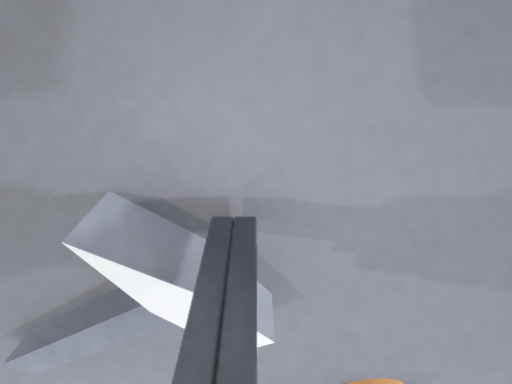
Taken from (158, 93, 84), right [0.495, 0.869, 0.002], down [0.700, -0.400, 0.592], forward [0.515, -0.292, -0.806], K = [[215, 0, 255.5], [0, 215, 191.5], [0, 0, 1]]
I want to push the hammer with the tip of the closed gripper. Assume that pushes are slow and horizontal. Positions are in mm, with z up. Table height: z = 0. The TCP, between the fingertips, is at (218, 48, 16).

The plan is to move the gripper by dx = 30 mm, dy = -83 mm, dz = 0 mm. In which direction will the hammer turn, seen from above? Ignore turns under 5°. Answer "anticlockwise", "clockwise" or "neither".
anticlockwise

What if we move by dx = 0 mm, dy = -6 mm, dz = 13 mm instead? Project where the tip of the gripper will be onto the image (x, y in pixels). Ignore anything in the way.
(221, 262)

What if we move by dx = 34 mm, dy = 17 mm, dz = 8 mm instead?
(301, 276)

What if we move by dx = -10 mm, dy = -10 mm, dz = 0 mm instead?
(203, 228)

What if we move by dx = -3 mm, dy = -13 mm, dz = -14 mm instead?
(214, 219)
